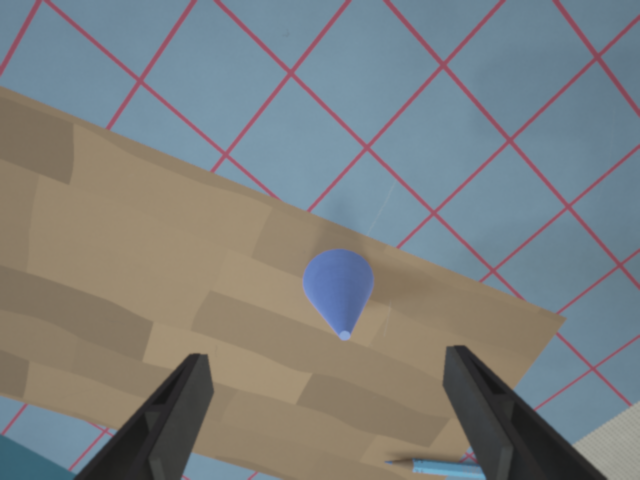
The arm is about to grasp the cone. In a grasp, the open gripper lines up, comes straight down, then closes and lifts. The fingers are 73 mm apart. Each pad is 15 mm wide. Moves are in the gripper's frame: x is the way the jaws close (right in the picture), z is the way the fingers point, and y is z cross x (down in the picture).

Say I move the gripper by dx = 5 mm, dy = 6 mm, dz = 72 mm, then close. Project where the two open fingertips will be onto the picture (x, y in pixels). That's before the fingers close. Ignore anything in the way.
[264, 285] and [405, 281]

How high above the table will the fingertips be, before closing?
30 mm

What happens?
A finger catches its edge, and pushes it aside.
